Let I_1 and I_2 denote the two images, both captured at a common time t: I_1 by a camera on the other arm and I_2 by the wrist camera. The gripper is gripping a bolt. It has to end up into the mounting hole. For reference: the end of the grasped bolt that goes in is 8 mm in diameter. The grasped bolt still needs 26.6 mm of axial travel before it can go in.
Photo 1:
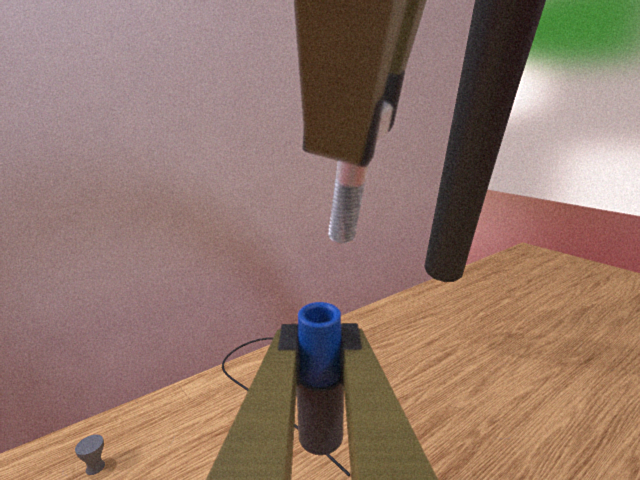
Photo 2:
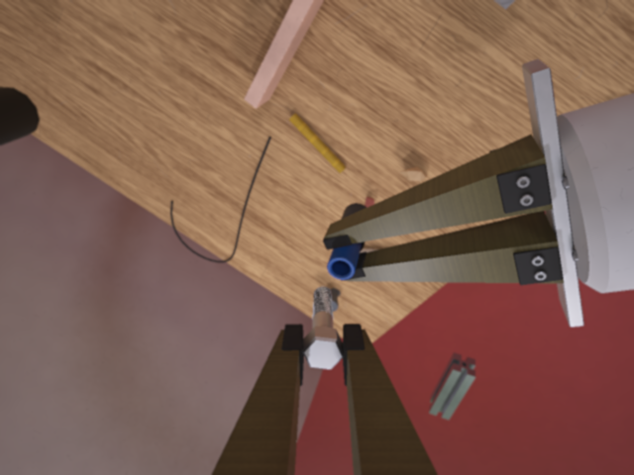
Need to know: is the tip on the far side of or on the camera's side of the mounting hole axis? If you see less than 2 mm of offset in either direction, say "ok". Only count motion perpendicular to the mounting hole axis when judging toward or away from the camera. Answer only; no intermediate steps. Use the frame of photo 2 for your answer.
camera's side

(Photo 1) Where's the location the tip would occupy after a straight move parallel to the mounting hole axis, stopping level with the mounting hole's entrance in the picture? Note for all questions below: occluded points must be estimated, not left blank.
[340, 312]

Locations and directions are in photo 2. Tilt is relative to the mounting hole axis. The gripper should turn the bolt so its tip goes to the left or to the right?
So the tip goes to the right.

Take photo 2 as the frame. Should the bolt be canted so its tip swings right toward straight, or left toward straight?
Right

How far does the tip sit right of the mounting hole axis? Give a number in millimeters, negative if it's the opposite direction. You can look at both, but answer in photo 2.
-4

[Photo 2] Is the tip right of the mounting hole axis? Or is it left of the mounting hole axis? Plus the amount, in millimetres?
4 mm left

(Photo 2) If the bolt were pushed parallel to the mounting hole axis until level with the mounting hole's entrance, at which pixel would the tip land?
[334, 258]

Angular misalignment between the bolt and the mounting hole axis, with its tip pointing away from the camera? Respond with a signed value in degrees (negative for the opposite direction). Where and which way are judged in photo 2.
14

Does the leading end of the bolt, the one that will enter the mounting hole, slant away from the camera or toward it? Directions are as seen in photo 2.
away

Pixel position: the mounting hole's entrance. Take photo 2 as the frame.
[340, 269]

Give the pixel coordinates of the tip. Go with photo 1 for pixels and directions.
[341, 236]

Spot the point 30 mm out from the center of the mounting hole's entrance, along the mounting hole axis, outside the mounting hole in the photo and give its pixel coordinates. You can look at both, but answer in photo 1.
[318, 226]

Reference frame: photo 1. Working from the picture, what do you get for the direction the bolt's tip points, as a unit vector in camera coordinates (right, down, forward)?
[-0.08, 0.77, 0.64]

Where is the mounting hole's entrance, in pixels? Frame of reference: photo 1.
[319, 313]

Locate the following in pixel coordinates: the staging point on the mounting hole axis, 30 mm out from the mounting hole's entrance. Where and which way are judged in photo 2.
[327, 311]

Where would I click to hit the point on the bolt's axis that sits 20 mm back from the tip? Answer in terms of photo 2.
[322, 320]

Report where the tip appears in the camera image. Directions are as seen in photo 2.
[322, 294]
